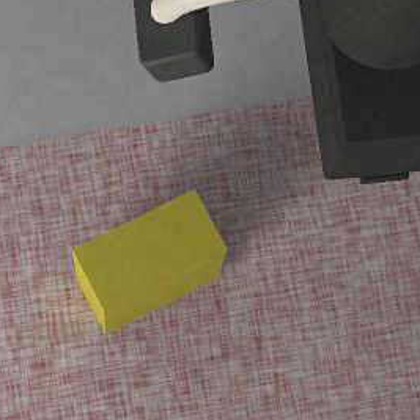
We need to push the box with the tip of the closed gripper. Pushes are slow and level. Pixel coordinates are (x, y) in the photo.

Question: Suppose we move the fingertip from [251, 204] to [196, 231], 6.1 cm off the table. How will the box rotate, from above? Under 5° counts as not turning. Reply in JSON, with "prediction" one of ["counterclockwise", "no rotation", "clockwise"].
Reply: {"prediction": "no rotation"}
